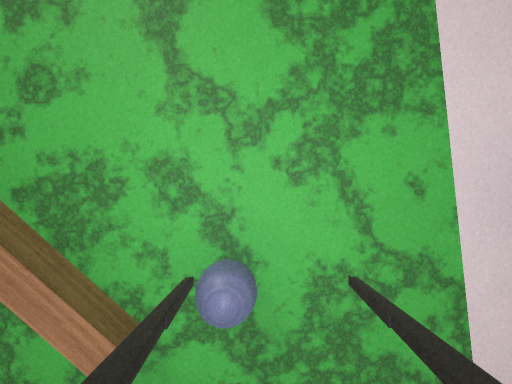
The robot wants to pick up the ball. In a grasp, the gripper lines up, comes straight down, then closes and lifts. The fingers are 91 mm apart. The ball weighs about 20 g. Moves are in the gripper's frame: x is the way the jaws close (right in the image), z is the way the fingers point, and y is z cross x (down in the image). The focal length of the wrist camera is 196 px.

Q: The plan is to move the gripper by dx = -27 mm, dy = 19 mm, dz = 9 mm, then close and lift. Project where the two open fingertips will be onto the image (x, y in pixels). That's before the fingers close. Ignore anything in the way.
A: (155, 303) and (298, 302)

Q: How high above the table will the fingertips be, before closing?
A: 23 mm

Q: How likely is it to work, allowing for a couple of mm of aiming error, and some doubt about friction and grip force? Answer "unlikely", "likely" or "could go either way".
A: likely
